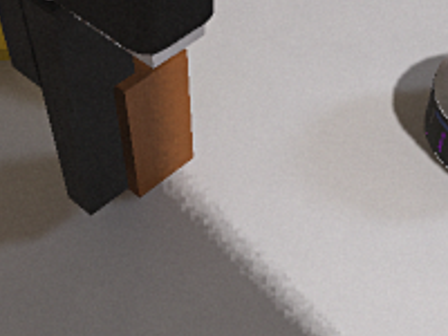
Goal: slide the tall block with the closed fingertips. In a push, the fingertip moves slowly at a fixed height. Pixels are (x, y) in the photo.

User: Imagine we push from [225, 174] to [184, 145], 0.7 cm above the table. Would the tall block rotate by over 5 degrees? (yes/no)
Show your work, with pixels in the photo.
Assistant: In the photo, it goes mostly left.
The center of mass is at [149, 118]. Projected to the push's height, it's at [153, 158].
The push's line passes above the center of mass.
Pushing left, above the center of mass, turns it counterclockwise.
Answer: yes
